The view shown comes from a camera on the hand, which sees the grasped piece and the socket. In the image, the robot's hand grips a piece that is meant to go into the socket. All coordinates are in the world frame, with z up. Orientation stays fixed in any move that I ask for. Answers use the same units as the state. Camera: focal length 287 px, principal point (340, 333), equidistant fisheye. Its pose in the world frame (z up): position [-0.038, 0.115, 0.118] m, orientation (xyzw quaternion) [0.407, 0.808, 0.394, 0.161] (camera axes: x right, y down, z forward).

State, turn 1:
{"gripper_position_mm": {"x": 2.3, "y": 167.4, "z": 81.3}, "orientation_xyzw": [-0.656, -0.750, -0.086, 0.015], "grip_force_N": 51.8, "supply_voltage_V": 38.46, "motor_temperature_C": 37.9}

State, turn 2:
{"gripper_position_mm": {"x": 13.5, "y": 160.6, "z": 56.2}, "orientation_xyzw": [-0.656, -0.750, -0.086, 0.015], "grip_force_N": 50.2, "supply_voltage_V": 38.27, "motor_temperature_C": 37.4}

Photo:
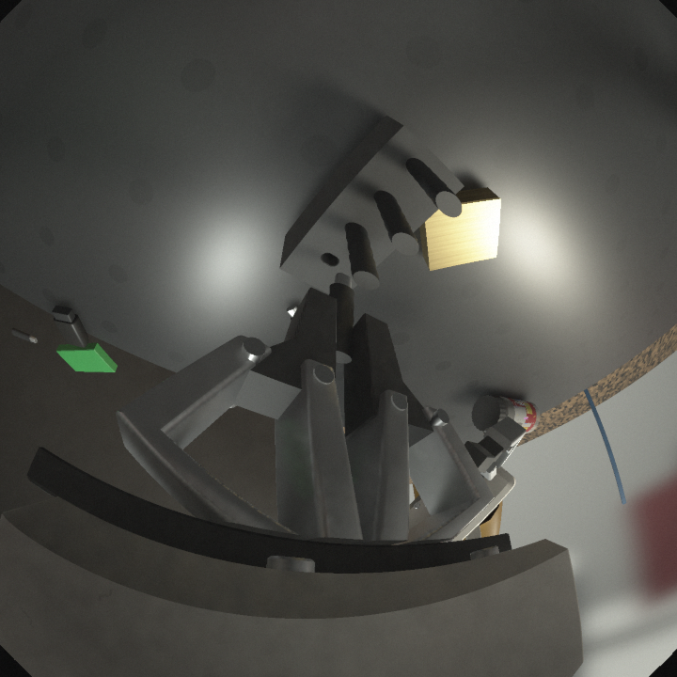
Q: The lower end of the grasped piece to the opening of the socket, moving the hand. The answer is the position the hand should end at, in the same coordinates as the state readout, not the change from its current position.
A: {"x": 14.2, "y": 155.3, "z": 47.9}
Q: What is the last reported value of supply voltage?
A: 38.27 V
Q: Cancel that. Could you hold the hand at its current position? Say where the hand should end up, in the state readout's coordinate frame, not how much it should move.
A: {"x": 13.5, "y": 160.6, "z": 56.2}
